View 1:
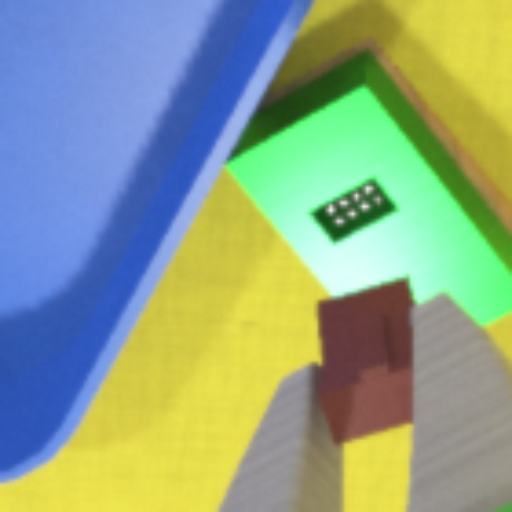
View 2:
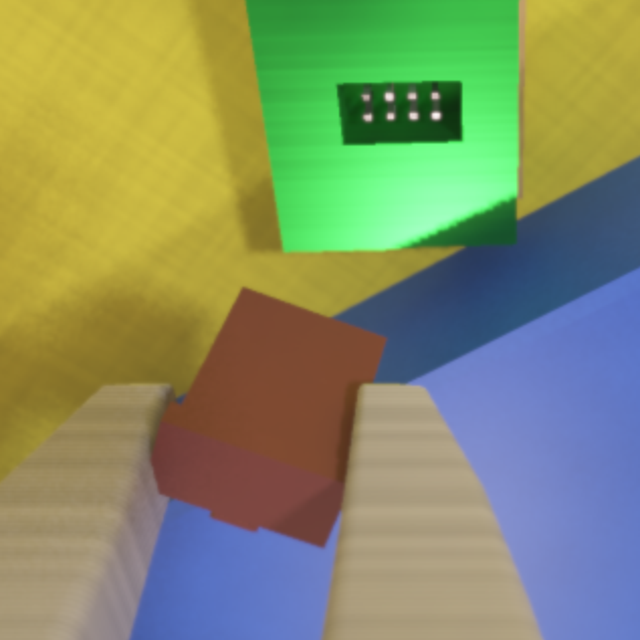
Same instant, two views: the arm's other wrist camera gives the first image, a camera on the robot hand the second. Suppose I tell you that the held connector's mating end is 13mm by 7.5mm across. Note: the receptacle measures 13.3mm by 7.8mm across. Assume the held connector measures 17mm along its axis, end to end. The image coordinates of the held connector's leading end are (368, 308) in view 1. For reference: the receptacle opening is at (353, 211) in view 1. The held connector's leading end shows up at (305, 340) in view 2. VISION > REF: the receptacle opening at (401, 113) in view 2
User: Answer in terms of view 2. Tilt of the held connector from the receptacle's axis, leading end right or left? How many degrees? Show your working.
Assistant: Leading end at (305, 340)
10 mm back along its center line: (272, 421)
If it were straight, that would be at (293, 425)
The difference has a component of 21.8 px left
At about 12.7 px/mm, that's 21.8 / 12.7 = 1.7 mm
Its rear end leans asin(1.7 / 10) = 10° that way, so its leading end points right
Final answer: right, 10°
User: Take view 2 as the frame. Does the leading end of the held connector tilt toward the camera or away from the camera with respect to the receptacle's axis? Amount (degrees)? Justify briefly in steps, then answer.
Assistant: Leading end at (305, 340)
10 mm back along its center line: (272, 421)
If it were straight, that would be at (293, 425)
The difference has a component of 1.2 px toward the camera
At about 8.6 px/mm, that's 1.2 / 8.6 = 0.1 mm
Its rear end leans asin(0.1 / 10) = 1° that way, so its leading end points away from the camera
Final answer: away, 1°
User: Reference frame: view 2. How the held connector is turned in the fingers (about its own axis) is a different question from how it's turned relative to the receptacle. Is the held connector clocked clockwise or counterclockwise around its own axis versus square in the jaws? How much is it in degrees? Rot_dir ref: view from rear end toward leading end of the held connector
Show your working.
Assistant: Across its leading end, its midline runs from (234, 315) to (375, 365)
Square in the fingers, that would run from (233, 334) to (378, 345)
So it's rolled about 20° clockwise
Final answer: clockwise, 20°
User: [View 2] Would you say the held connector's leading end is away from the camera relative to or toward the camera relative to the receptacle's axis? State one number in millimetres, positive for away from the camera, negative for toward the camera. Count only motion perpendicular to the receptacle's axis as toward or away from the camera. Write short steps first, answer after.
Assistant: View 2: leading end at (305, 340), receptacle at (401, 113)
View 1: leading end at (368, 308), receptacle at (353, 211)
Let g be the gap along the axis, d the offset away from view 2's camera, and s the offset to the right in view 2
s ≈ -7.1 mm
In view 2 it looks 20.2 mm out along the axis: 0.51 g + 0.86 d + 0.05 s = 20.2
In view 1 it looks 12.2 mm out along the axis: 0.62 g - 0.68 d + 0.4 s = 12.2
Solving: g = 30.6 mm, d = 5.8 mm
Final answer: 5.8
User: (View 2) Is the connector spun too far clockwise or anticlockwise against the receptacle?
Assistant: clockwise
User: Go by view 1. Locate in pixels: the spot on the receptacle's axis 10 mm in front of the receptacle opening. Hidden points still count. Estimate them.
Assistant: (349, 253)
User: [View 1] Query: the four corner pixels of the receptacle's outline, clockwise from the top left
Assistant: (306, 212), (373, 175), (400, 209), (334, 245)
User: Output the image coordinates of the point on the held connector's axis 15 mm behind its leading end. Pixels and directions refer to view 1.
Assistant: (382, 392)
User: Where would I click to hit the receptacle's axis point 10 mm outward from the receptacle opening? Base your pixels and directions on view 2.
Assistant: (399, 164)
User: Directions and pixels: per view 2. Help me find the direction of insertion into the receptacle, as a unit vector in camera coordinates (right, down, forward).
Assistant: [-0.05, -0.60, 0.80]
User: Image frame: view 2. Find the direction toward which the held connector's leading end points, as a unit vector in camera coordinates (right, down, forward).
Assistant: [0.12, -0.56, 0.82]
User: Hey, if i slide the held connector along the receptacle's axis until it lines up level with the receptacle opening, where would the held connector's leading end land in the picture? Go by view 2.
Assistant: (331, 151)
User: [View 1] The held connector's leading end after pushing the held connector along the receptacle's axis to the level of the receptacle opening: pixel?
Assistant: (378, 169)
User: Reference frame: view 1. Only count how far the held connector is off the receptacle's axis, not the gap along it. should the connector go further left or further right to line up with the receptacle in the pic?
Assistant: further left
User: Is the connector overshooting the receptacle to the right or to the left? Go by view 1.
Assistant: right
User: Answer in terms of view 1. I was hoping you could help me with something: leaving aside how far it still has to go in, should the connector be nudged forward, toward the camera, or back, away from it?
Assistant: back
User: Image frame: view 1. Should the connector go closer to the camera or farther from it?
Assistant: Farther
